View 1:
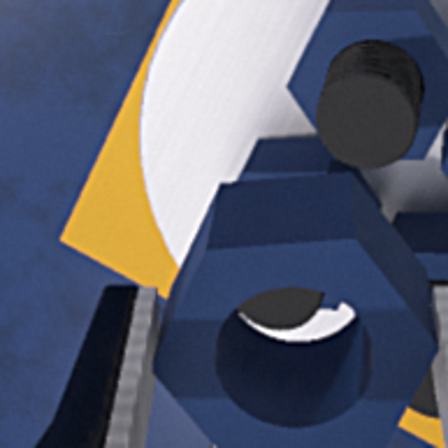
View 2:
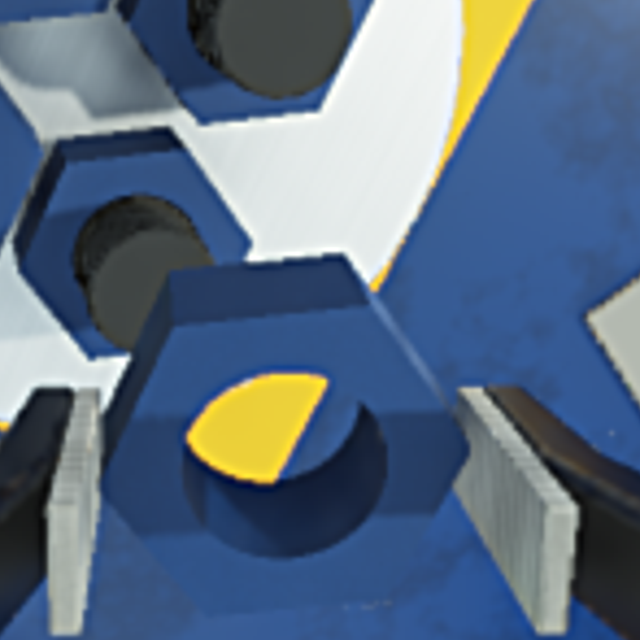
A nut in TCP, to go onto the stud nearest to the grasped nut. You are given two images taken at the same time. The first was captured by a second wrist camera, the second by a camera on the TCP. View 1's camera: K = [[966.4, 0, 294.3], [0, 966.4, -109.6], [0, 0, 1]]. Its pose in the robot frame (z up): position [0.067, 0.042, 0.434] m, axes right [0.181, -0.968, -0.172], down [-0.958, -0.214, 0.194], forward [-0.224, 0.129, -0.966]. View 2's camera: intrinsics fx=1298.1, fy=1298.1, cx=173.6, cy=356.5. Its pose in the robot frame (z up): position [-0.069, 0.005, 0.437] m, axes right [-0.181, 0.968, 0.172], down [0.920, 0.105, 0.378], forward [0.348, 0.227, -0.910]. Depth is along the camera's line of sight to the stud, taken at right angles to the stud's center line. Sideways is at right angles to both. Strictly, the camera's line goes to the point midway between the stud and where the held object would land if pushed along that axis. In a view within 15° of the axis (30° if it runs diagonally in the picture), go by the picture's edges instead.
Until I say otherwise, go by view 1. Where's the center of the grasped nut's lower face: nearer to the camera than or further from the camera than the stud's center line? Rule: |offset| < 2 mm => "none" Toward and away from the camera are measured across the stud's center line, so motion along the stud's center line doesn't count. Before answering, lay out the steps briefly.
View 1: leading end at (297, 278), stud at (366, 122)
View 2: leading end at (268, 398), stud at (155, 295)
Let g be the gap along the axis, d the offset away from view 1's camera, and s the offset to the right in view 1
s ≈ -4.3 mm
In view 1 it looks 23.6 mm out along the axis: 0.43 g + 0.9 d + 0.02 s = 23.6
In view 2 it looks 15.5 mm out along the axis: 0.37 g - 0.75 d - 0.55 s = 15.5
Solving: g = 45.1 mm, d = 4.8 mm
Answer: Further

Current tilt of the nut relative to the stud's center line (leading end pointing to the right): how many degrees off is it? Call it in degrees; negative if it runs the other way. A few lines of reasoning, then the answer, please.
Leading end at (297, 278)
10 mm back along its center line: (295, 323)
If it were straight, that would be at (284, 321)
The difference has a component of 10.7 px to the right
At about 7.55 px/mm, that's 10.7 / 7.55 = 1.4 mm
Its rear end leans asin(1.4 / 10) = 8° that way, so its leading end points to the left
Answer: -8
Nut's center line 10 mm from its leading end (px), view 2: (277, 437)
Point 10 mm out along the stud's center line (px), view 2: (167, 320)
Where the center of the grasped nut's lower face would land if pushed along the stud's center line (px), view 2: (192, 268)
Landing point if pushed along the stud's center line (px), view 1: (337, 139)
